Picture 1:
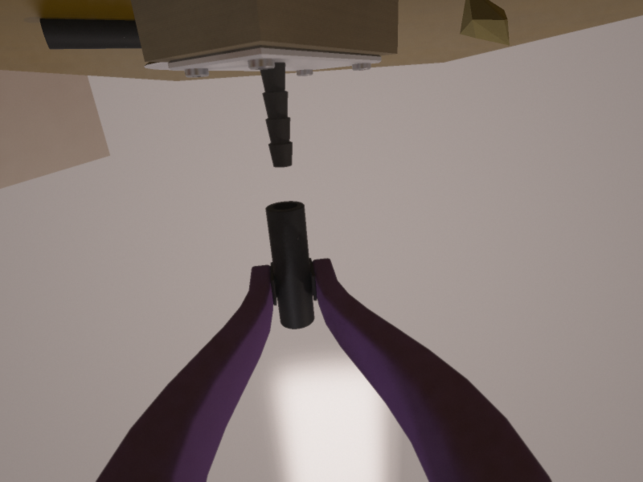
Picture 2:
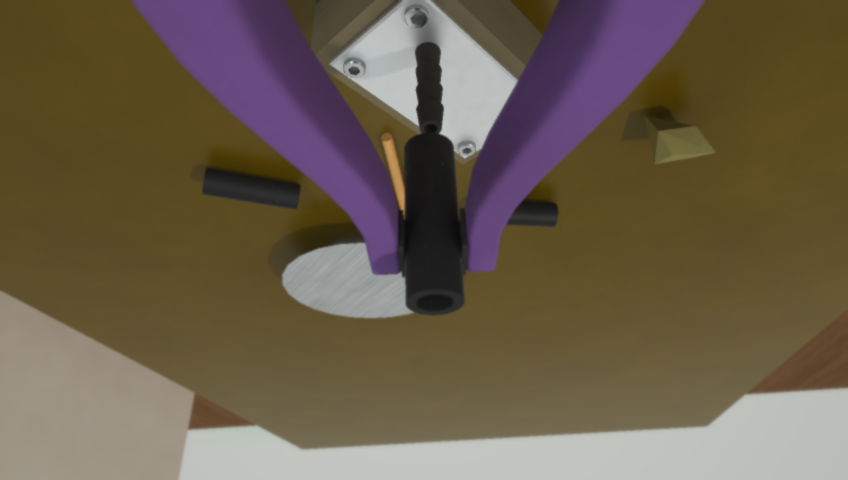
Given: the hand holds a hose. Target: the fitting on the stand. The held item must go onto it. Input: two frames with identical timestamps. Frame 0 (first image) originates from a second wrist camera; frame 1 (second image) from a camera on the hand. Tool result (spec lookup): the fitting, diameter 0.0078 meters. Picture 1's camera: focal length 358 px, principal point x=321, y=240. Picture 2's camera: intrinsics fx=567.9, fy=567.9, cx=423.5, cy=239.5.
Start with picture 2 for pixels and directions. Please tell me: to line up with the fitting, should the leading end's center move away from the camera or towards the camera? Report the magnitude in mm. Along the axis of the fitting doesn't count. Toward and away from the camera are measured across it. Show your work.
Picture 2: leading end at x=428, y=148, fitting at x=430, y=128
Picture 1: leading end at x=284, y=205, fitting at x=282, y=165
Let g be the gap along the axis, d the offset away from picture 2's camera, and s the offset to the right in picture 2
s ≈ -0.7 mm
In picture 2 it looks 5.0 mm out along the axis: 0.75 g + 0.66 d = 5.0
In picture 1 it looks 12.8 mm out along the axis: 0.98 g - 0.18 d = 12.8
Solving: g = 12.0 mm, d = -6.0 mm
Final answer: away, 6.0 mm
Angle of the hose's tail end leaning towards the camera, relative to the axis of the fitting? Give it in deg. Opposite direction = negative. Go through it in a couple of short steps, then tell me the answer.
Leading end at x=428, y=148
30 mm back along its center line: x=432, y=250
If it were straight, that would be at x=432, y=251
The difference has a component of 1.6 px towards the camera
At about 2.17 px/mm, that's 1.6 / 2.17 = 0.7 mm
Its tail end leans asin(0.7 / 30) = 1° that way, so its leading end points away from the camera
Final answer: 1
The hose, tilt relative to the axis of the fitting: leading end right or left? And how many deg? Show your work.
Leading end at x=428, y=148
30 mm back along its center line: x=432, y=250
If it were straight, that would be at x=432, y=251
The difference has a component of 0.5 px right
At about 4.42 px/mm, that's 0.5 / 4.42 = 0.1 mm
Its tail end leans asin(0.1 / 30) = 0° that way
Final answer: 0°
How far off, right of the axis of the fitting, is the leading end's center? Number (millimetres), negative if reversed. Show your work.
Leading end at x=428, y=148, fitting at x=430, y=128
Gap along the axis ≈ 11.9 mm
Pushed straight on, it lands at x=427, y=113
Its miss has a component of 2.5 px left
Scale that way ≈ 3.72 px/mm
Offset = 2.5 / 3.72 = 0.7 mm
Final answer: -0.7
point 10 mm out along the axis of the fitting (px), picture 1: x=285, y=195
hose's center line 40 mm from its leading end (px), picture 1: x=296, y=311
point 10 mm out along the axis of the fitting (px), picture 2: x=431, y=157
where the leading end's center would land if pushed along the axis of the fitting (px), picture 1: x=281, y=169
